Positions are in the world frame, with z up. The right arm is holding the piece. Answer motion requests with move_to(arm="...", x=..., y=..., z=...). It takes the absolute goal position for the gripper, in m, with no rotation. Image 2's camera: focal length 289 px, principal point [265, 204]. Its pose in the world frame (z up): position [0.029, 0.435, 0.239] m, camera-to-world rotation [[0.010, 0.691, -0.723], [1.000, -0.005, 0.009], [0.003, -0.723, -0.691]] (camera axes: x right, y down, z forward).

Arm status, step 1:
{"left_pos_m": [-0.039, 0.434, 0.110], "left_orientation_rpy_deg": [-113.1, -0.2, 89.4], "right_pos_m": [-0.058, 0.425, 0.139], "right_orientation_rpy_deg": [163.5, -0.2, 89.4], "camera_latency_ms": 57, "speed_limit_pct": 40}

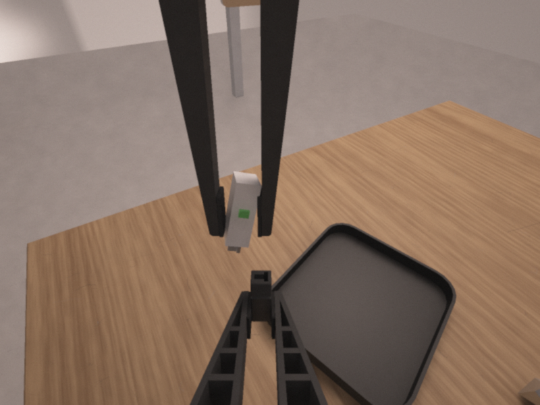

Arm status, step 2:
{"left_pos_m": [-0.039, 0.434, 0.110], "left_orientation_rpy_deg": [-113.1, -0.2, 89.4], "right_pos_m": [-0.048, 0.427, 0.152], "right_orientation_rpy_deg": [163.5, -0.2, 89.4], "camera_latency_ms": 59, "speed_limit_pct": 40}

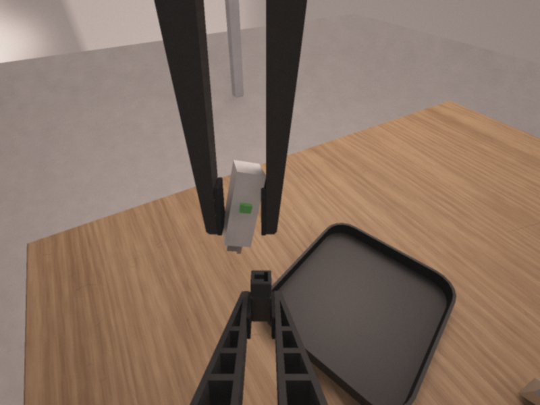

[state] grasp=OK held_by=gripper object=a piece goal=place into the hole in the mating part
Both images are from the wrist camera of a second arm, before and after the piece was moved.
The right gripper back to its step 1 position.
move_to(arm="right", x=-0.058, y=0.425, z=0.139)
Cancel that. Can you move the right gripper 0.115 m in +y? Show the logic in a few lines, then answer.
Now at [-0.048, 0.427, 0.152]
Move by [0.000, 0.115, 0.000]
x: -0.048 + 0.000 = -0.048
y: 0.427 + 0.115 = 0.542
z: 0.152 + 0.000 = 0.152
So: move_to(arm="right", x=-0.048, y=0.542, z=0.152)
